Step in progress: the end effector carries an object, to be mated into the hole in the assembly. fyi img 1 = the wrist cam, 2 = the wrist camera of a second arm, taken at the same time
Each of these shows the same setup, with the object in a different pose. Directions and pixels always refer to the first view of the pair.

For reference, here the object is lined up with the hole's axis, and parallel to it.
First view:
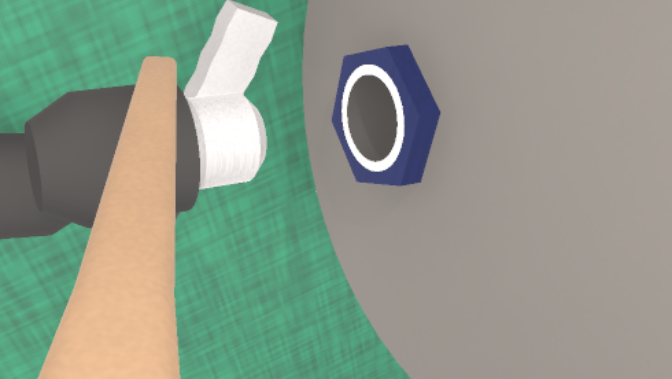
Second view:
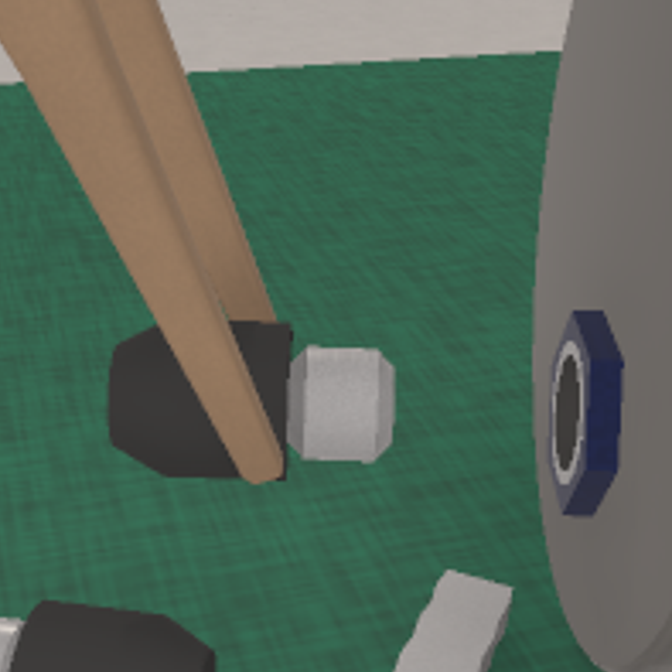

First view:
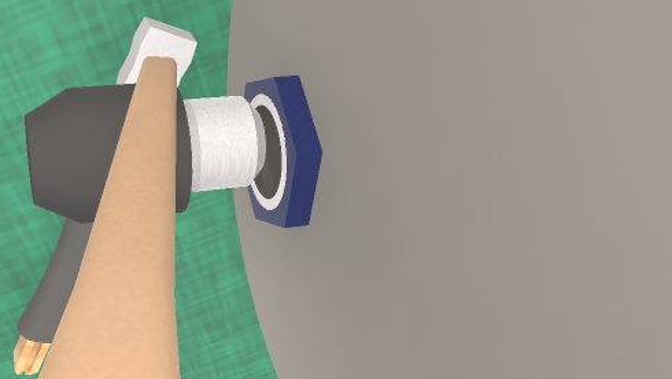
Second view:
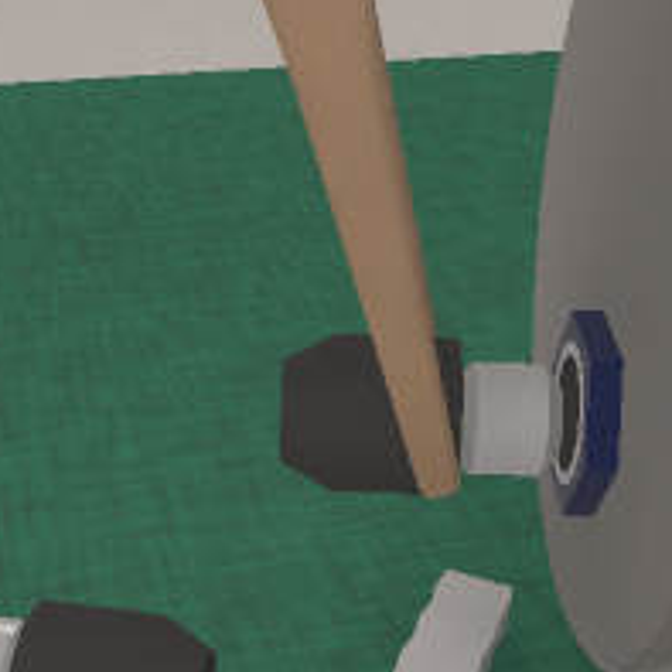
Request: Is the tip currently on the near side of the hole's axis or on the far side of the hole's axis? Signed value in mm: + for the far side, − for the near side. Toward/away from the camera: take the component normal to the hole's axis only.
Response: 1.1
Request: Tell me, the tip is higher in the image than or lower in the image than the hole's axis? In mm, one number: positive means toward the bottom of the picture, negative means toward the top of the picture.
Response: -2.2
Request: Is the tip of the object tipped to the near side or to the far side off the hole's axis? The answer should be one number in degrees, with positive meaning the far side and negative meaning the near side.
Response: 0
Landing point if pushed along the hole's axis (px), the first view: (260, 139)
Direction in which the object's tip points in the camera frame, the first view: [0.96, -0.10, 0.25]

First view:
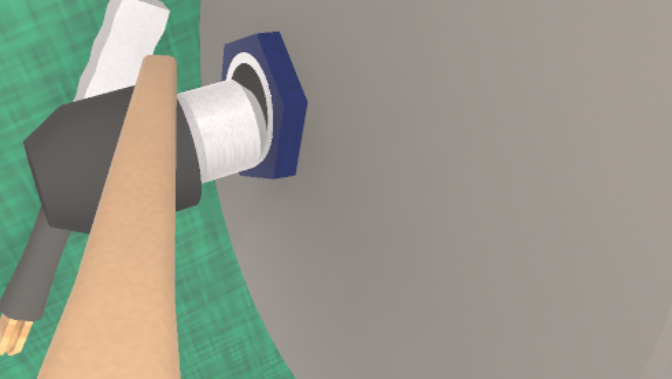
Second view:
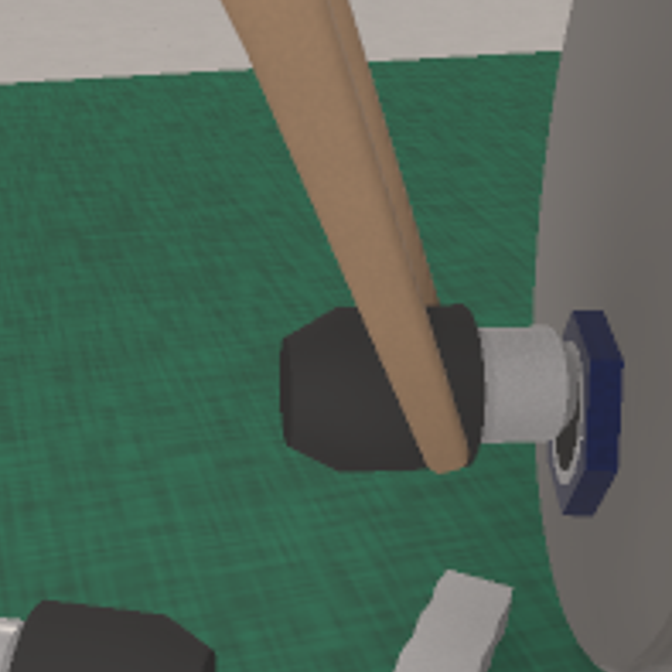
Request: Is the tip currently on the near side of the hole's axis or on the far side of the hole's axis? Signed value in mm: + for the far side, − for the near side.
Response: -4.0
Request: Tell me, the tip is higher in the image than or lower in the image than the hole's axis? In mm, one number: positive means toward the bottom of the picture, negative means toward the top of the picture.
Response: 2.0
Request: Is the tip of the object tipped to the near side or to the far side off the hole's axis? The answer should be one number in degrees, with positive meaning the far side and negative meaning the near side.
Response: -4
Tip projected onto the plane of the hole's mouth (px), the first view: (258, 119)
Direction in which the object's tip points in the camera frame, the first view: [0.93, -0.29, 0.24]

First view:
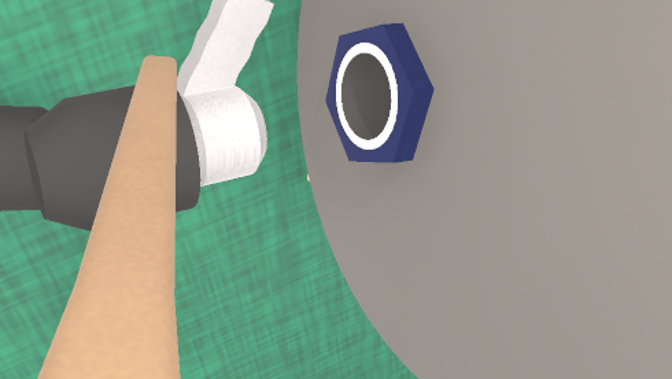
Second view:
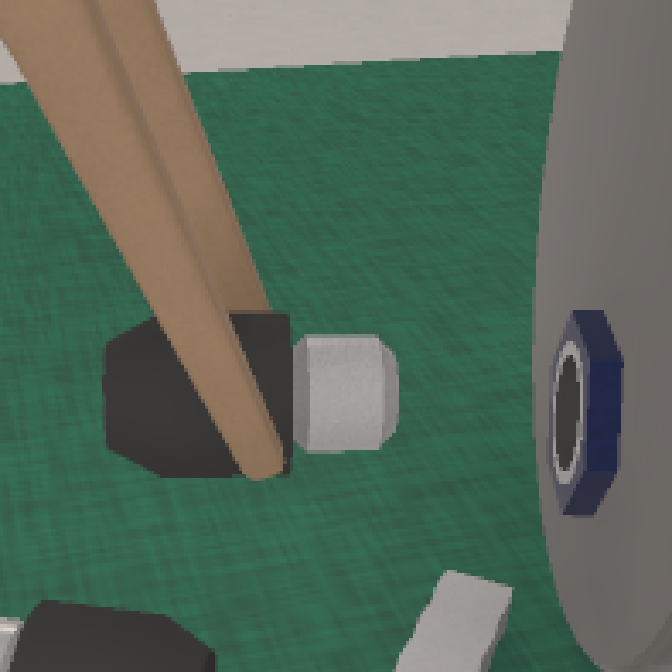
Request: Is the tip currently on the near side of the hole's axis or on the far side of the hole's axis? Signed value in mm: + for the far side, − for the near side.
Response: -1.8
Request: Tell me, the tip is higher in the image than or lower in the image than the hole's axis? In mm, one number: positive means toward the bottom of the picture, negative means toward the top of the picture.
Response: 3.4
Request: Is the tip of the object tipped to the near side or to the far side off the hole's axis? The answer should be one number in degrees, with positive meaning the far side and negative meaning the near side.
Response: -3
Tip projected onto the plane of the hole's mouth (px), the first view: (372, 114)
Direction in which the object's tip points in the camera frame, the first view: [0.93, -0.22, 0.28]

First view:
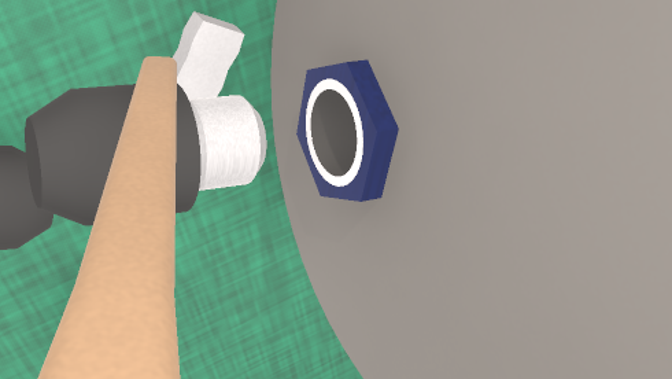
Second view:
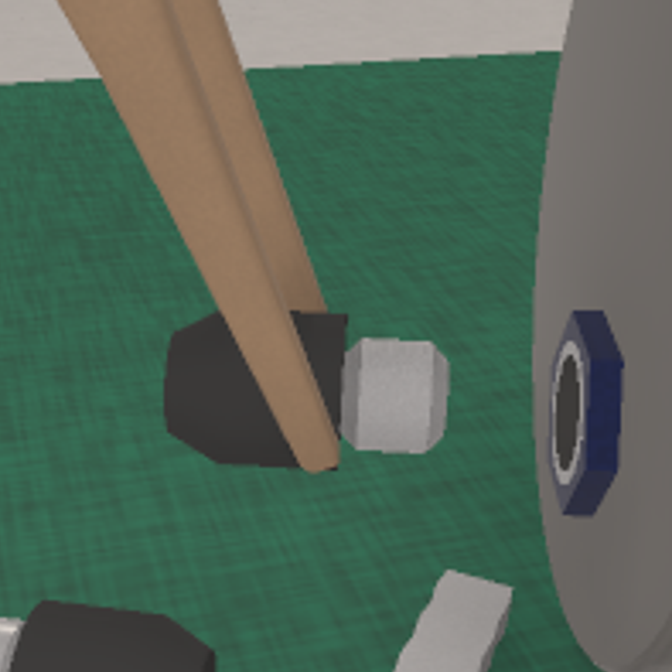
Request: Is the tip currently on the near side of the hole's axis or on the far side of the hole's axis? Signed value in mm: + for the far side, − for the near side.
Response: -1.3
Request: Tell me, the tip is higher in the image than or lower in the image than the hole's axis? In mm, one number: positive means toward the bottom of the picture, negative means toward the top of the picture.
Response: -1.1
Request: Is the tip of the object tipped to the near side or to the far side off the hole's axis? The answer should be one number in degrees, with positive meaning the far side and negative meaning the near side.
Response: 1
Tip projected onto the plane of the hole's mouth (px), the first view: (335, 126)
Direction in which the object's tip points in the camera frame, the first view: [0.93, -0.12, 0.34]
